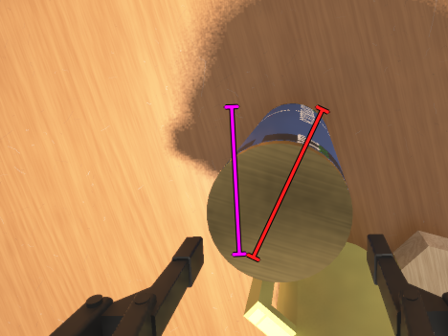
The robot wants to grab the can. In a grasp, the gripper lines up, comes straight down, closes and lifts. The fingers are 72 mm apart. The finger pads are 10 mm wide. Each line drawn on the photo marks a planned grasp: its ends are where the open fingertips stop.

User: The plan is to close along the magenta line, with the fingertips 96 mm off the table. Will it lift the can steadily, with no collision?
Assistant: No
